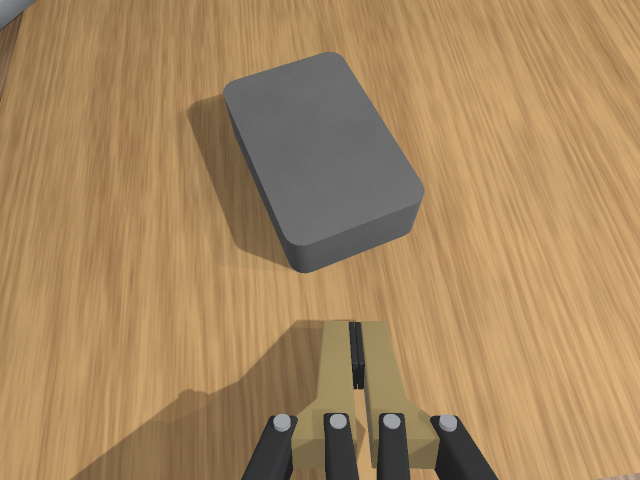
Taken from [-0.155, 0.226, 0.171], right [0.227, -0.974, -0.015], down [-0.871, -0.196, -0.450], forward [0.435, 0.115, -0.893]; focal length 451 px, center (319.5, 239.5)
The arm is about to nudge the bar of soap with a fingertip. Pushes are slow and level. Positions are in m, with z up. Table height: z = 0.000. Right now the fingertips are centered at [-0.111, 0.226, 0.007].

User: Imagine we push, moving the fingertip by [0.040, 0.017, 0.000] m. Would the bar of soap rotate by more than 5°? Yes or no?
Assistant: No

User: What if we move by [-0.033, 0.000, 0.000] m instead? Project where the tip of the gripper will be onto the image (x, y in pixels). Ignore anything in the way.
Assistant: [335, 428]
